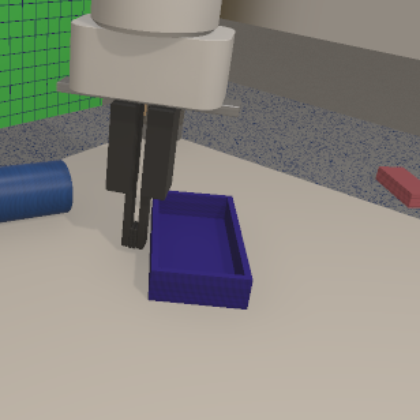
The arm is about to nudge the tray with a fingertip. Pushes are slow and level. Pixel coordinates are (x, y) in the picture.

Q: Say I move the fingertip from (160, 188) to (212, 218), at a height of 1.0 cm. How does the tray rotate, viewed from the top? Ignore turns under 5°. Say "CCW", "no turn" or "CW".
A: CW
